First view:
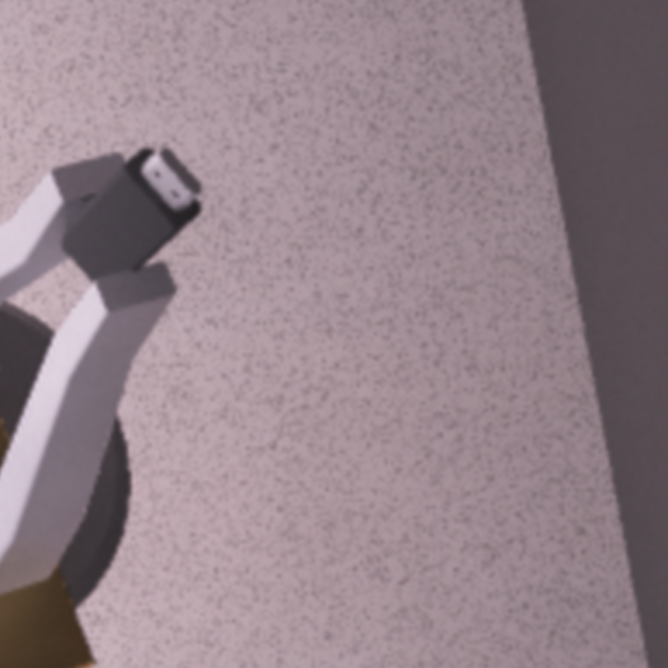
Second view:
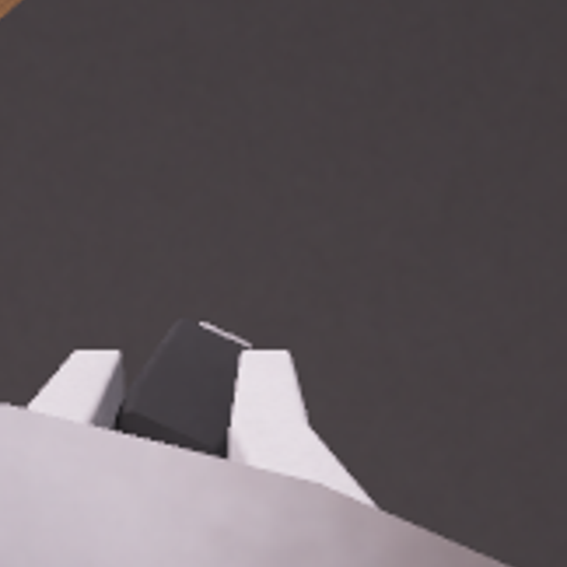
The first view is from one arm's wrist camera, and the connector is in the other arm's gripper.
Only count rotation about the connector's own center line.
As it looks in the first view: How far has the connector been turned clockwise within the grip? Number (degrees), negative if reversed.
-24
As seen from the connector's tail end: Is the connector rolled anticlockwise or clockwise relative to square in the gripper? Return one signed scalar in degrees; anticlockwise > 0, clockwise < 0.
-24
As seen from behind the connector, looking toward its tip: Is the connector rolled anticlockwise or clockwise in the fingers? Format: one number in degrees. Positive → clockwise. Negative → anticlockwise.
+24
